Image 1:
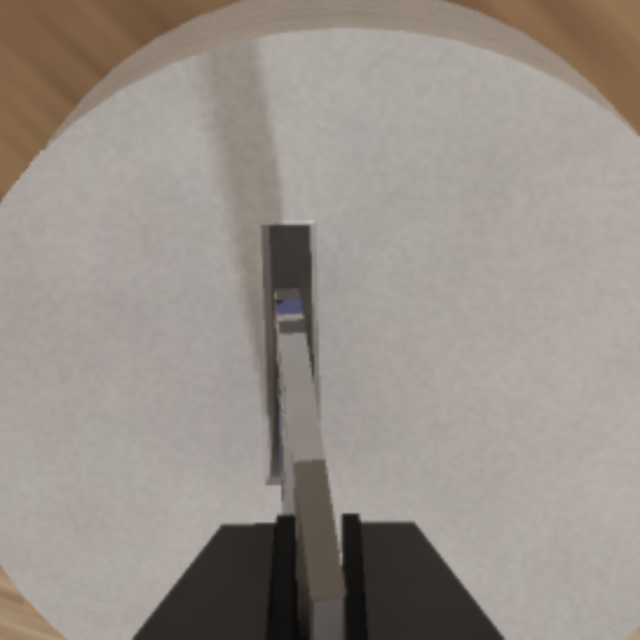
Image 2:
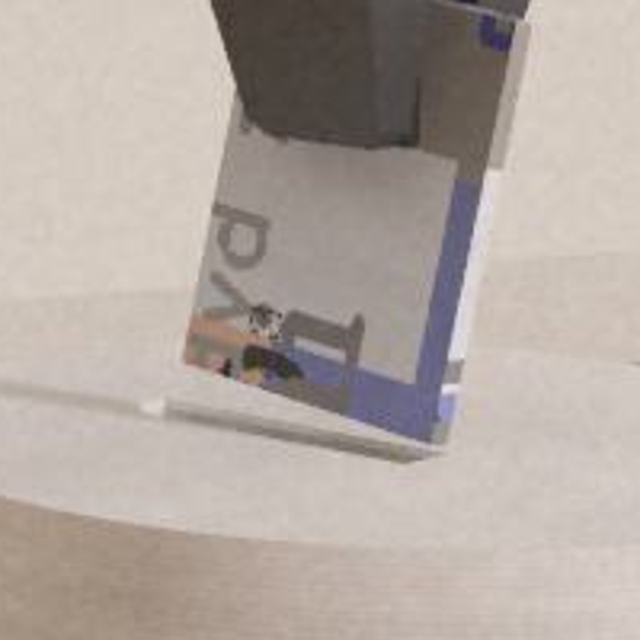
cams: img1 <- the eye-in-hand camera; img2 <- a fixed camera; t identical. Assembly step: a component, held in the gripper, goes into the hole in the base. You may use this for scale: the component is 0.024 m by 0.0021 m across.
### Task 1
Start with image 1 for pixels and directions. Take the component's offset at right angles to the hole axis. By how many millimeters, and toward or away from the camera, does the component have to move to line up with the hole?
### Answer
2.8 mm toward the camera.
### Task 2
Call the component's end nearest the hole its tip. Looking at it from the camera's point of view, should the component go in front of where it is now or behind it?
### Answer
front
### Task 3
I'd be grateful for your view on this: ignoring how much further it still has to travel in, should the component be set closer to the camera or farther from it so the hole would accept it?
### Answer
closer
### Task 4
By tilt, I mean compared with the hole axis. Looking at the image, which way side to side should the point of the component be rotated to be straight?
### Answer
Right
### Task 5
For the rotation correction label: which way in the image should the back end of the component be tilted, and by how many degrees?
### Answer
Left, 7°
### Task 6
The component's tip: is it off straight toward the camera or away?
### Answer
Toward, by 6°.
